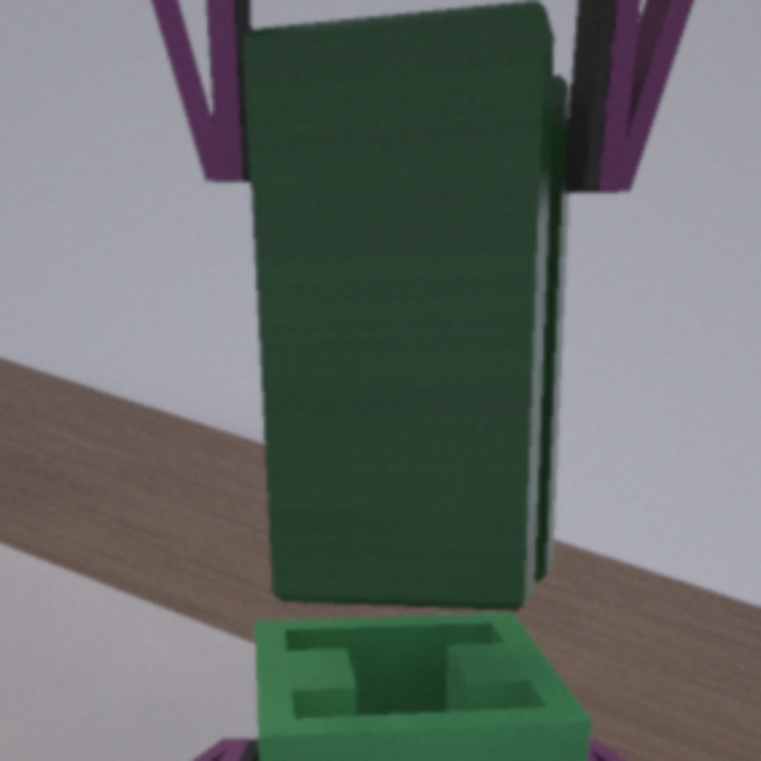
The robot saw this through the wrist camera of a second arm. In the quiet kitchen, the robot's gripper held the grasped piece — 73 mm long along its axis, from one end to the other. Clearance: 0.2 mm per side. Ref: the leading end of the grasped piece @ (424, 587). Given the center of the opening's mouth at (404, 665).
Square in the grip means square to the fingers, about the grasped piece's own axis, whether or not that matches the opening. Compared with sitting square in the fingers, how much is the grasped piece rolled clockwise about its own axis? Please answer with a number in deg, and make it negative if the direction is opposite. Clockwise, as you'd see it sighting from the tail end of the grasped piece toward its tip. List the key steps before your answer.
Across its tip, its midline runs from (320, 584) to (532, 591)
Square in the fingers, that would run from (315, 591) to (528, 583)
So it's rolled about 24° clockwise
Answer: 24

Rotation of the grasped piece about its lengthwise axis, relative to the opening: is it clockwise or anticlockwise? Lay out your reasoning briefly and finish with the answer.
Across its tip, its midline runs from (320, 584) to (532, 591)
Matched to the opening, that would run from (315, 590) to (529, 584)
So it's rolled about 22° clockwise
Answer: clockwise

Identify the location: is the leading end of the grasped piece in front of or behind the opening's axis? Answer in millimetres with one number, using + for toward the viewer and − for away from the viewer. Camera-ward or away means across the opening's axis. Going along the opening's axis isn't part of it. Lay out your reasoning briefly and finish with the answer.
Tip at (424, 587), opening at (404, 665)
Gap along the axis ≈ 12.4 mm
Pushed straight in, it lands at (422, 658)
Its miss has a component of 7.6 px away from the viewer
Scale that way ≈ 2.19 px/mm
Offset = 7.6 / 2.19 = 3.5 mm
Answer: -3.5

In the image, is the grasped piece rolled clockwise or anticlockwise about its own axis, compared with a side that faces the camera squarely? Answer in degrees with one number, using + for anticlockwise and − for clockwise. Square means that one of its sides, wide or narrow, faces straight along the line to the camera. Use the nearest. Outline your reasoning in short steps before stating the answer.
Across its tip, its midline runs from (320, 584) to (532, 591)
Square to the camera, that would run from (315, 588) to (532, 587)
So it's rolled about 13° clockwise
Answer: -13

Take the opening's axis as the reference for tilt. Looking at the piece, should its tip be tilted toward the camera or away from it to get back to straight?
away

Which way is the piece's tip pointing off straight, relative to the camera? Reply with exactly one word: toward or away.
toward
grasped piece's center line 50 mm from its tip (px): (423, 246)
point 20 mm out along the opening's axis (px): (406, 547)
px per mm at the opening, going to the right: 5.9
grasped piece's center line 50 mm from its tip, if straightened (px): (433, 242)
